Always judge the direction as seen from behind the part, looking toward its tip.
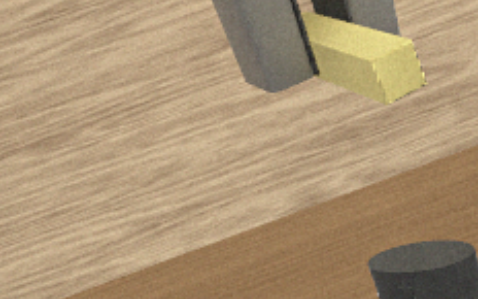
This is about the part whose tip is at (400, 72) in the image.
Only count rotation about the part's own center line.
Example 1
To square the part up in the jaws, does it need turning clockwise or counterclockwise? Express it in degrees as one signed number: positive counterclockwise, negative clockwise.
5
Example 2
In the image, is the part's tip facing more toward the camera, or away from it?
Toward
